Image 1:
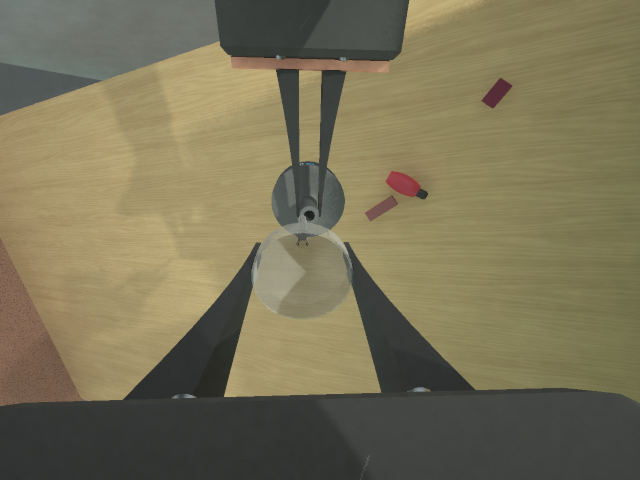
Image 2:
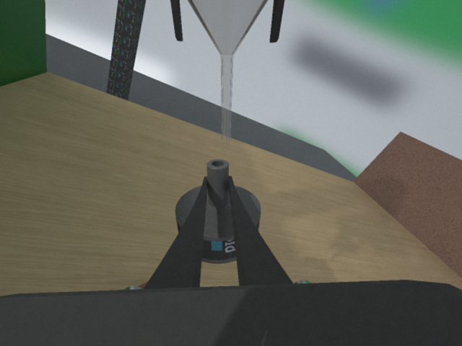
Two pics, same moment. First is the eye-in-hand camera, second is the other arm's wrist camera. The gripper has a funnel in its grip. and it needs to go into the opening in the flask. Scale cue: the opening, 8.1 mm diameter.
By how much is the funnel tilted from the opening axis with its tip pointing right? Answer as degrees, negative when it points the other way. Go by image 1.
0

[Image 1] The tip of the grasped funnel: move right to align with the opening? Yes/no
yes

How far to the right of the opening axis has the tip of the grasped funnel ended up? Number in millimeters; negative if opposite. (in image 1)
-4.9

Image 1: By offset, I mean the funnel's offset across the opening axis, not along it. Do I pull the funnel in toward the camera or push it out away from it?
Push it out away from the camera, 4.0 mm.

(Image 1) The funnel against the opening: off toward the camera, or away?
toward the camera
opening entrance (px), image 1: (309, 215)
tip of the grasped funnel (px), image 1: (302, 218)
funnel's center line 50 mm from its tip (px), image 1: (302, 250)
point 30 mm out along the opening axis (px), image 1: (310, 230)
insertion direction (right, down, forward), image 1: [-0.04, -0.42, 0.91]
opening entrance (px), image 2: (217, 163)
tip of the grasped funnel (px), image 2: (226, 139)
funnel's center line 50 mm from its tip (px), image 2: (227, 35)
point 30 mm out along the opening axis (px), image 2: (217, 116)
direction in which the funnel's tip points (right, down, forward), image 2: [-0.01, 0.86, 0.51]
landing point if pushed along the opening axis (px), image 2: (225, 166)
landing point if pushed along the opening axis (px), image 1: (302, 210)
